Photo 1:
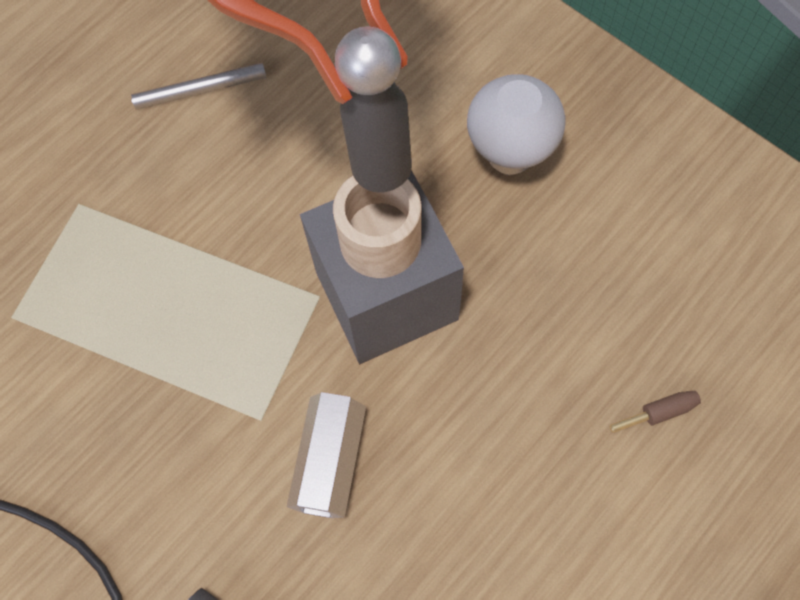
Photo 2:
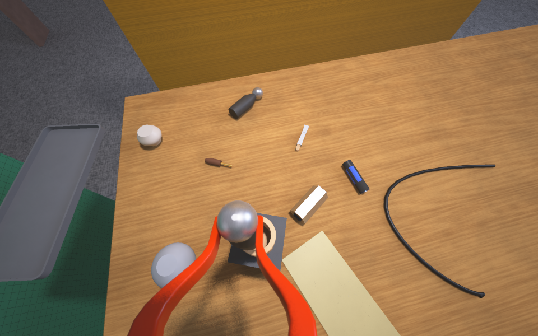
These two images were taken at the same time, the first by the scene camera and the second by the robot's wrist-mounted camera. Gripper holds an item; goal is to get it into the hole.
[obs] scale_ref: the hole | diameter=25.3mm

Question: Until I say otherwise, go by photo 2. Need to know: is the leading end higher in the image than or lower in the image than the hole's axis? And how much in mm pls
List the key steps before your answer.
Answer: Leading end at [248, 234], hole at [256, 234]
Gap along the axis ≈ 22.1 mm
Pushed straight in, it lands at [250, 238]
Its miss has a component of 3.4 px toward the bottom of the picture
Scale that way ≈ 1.2 px/mm
Offset = 3.4 / 1.2 = 2.8 mm
Answer: lower, 2.8 mm
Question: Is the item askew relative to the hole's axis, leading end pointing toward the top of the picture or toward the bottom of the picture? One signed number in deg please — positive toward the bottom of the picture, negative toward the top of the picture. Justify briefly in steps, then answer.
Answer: Leading end at [248, 234]
50 mm back along its center line: [240, 224]
If it were straight, that would be at [239, 222]
The difference has a component of 2.4 px toward the bottom of the picture
At about 1.86 px/mm, that's 2.4 / 1.86 = 1.3 mm
Its back end leans asin(1.3 / 50) = 1° that way, so its leading end points toward the top of the picture
Answer: -1
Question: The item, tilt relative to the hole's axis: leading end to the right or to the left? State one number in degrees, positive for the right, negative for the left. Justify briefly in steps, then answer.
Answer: Leading end at [248, 234]
50 mm back along its center line: [240, 224]
If it were straight, that would be at [239, 222]
The difference has a component of 0.9 px to the right
At about 1.82 px/mm, that's 0.9 / 1.82 = 0.5 mm
Its back end leans asin(0.5 / 50) = 1° that way, so its leading end points to the left
Answer: -1
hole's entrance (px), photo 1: [376, 206]
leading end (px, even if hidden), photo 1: [381, 166]
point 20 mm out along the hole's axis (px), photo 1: [374, 181]
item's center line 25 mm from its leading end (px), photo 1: [376, 128]
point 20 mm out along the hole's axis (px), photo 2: [255, 231]
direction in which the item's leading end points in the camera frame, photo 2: [0.00, 0.42, 0.91]
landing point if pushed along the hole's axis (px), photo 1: [384, 194]
